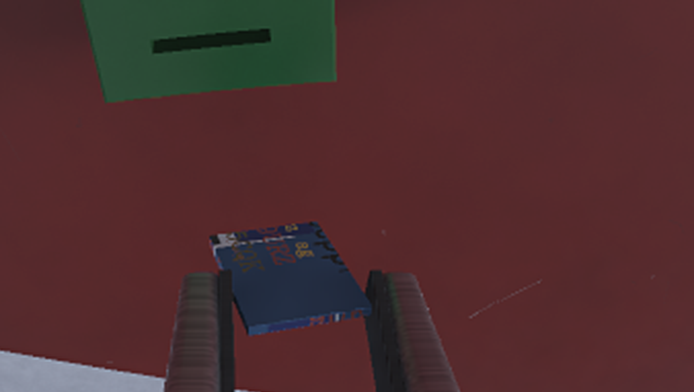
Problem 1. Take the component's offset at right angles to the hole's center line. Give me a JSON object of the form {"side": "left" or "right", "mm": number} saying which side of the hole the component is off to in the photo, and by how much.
{"side": "right", "mm": 9}
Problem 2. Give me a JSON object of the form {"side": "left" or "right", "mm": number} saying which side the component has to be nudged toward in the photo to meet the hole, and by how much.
{"side": "left", "mm": 9}
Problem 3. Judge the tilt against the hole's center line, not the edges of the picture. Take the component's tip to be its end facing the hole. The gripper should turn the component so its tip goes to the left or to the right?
So the tip goes to the right.
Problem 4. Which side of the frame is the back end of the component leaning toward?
Right
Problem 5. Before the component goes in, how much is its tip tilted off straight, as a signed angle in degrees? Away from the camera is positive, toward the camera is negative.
+12°
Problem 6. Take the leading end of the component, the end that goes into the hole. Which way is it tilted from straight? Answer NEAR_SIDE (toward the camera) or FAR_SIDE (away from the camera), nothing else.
FAR_SIDE
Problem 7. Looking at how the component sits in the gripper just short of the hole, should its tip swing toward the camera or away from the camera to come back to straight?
Its tip should swing 12° toward the camera.
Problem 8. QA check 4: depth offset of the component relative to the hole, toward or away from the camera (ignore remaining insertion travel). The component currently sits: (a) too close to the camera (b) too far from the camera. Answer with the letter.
b
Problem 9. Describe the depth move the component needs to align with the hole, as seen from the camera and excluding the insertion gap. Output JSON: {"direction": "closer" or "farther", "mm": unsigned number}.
{"direction": "closer", "mm": 34}
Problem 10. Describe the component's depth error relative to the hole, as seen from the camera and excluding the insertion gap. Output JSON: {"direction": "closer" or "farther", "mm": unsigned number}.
{"direction": "farther", "mm": 34}
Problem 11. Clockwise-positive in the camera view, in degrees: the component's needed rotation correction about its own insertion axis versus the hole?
-7°
